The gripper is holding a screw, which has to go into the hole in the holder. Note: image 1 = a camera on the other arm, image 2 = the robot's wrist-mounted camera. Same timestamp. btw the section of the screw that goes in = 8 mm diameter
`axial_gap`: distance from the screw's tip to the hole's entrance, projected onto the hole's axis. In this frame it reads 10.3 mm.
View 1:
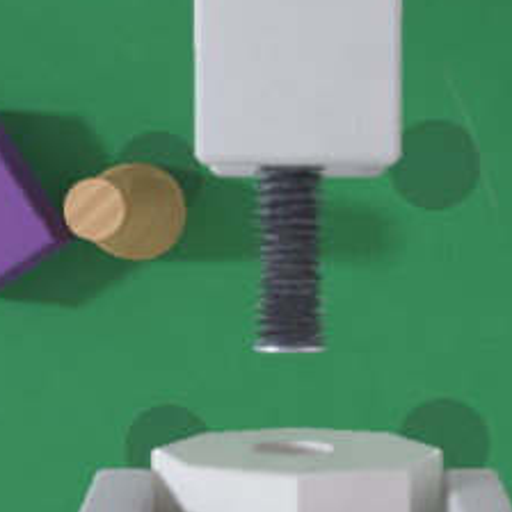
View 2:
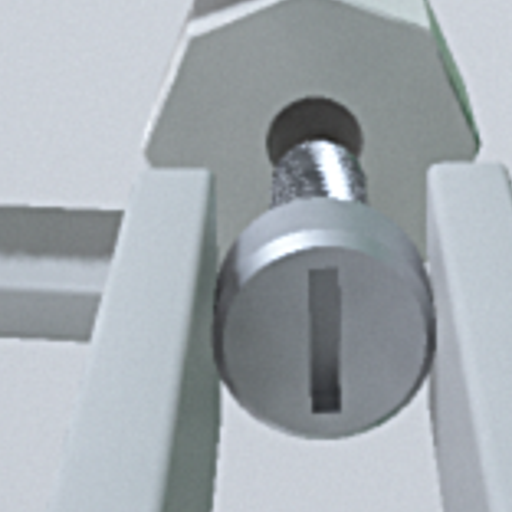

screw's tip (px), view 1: [290, 350]
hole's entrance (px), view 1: [291, 447]
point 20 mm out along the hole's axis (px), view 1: [291, 257]
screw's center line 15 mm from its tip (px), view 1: [290, 207]
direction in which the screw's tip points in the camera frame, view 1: [0.00, 1.00, 0.02]
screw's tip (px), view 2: [318, 184]
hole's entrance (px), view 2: [314, 143]
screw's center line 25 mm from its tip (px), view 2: [323, 316]
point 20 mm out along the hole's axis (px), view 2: [315, 232]
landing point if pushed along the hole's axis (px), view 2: [317, 142]
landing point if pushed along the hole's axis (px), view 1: [290, 447]
